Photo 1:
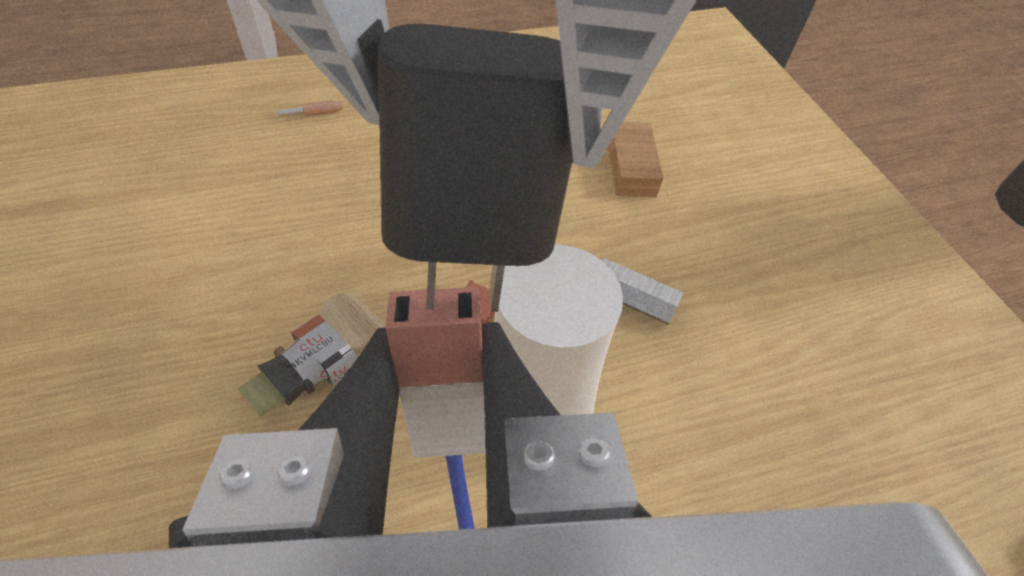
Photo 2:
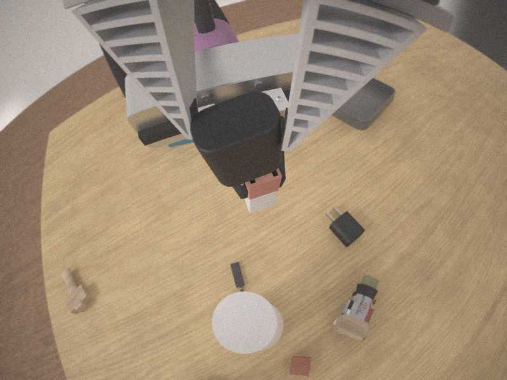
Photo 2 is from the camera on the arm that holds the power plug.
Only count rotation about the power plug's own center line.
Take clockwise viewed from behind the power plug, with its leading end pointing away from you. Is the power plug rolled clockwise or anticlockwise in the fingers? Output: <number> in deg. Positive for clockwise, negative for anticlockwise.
-29
